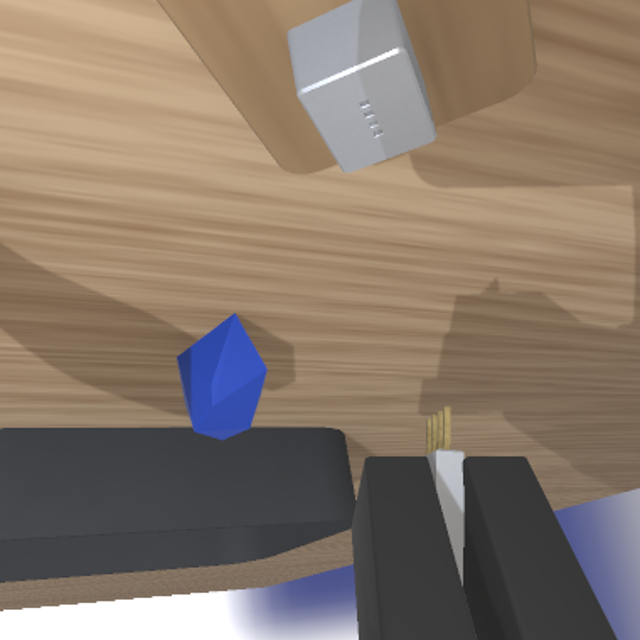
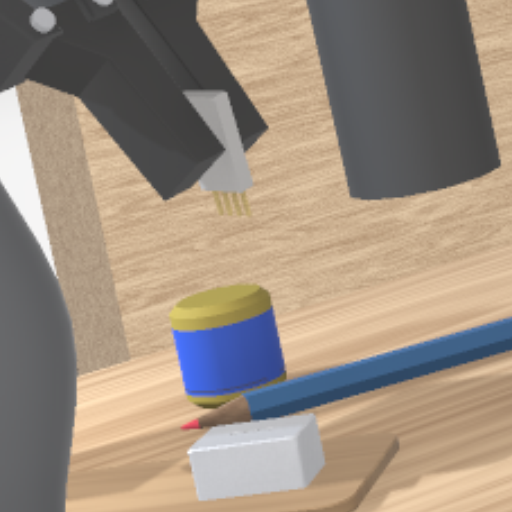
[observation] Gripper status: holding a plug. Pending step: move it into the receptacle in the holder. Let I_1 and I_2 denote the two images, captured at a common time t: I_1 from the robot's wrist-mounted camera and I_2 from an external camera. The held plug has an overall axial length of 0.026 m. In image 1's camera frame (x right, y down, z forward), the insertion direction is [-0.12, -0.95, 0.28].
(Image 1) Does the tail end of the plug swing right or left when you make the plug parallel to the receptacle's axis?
right

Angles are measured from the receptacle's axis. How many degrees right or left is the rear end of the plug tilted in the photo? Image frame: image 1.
12° left.

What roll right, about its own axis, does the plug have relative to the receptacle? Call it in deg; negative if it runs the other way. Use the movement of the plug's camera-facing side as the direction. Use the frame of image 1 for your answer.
27

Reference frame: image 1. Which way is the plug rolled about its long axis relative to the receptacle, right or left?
right

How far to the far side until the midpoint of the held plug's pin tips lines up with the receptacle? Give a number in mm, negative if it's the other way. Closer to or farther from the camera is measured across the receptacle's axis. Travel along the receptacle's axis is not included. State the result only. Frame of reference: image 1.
-6.0

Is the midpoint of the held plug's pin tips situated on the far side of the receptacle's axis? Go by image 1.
yes

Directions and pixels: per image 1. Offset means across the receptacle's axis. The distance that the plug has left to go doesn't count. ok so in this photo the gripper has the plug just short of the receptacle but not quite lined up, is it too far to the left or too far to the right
too far to the right

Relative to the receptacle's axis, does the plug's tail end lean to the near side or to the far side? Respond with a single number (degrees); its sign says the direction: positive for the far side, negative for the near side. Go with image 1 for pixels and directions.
2

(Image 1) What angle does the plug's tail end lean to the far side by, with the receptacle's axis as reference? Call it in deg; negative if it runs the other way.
2

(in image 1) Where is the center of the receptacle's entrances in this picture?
(371, 119)

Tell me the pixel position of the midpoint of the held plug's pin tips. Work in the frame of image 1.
(437, 413)

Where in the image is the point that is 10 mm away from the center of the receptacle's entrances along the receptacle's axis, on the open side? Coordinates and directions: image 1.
(383, 179)

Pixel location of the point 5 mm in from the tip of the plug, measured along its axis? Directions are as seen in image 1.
(437, 449)

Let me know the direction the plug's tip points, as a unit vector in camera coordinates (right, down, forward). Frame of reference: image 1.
[0.07, -0.98, 0.19]

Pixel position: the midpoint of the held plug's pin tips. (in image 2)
(235, 215)

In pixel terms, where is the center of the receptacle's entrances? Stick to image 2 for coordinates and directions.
(251, 431)

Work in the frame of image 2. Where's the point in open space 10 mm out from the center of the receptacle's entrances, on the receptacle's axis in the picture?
(241, 382)

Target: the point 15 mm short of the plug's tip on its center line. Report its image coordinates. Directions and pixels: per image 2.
(214, 145)

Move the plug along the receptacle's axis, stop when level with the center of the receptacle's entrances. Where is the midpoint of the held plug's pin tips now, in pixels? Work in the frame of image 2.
(280, 427)

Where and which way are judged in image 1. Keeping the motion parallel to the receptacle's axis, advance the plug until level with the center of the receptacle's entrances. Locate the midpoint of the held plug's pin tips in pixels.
(381, 141)

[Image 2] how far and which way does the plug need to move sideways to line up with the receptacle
5.6 mm left

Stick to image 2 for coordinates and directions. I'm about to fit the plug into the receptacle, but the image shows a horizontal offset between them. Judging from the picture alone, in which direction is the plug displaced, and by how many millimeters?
Right, 5.6 mm.
